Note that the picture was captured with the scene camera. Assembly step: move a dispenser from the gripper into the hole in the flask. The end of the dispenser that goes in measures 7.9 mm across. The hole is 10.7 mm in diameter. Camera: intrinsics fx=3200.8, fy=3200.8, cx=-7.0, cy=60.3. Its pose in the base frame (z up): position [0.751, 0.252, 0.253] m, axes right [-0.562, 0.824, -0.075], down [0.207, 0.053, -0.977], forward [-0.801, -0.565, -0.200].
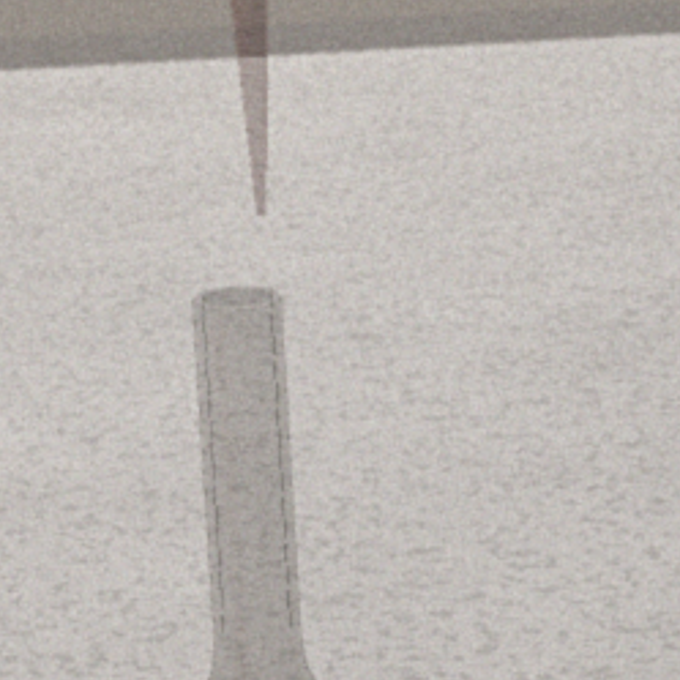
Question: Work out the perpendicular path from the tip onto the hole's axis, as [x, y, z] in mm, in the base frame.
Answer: [-6.4, -9.1, 0.0]
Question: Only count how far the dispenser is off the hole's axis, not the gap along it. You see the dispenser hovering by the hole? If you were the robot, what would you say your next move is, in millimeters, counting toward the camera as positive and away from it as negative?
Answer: -10.2 mm
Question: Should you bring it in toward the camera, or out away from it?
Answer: Out away from it
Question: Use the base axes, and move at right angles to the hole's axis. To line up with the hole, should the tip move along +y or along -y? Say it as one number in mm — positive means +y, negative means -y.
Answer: -9.1
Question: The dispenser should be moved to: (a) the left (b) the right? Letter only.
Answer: a
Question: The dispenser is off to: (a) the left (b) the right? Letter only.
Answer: b
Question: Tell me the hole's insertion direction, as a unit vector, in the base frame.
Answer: [0.00, 0.00, -1.00]
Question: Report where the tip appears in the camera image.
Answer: [261, 214]
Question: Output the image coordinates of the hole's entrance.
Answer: [236, 297]
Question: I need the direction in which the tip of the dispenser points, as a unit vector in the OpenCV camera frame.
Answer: [0.07, 0.98, 0.20]
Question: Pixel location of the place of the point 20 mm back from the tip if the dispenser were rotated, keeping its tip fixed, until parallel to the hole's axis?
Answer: [253, 83]
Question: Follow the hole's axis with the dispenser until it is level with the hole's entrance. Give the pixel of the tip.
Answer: [267, 314]
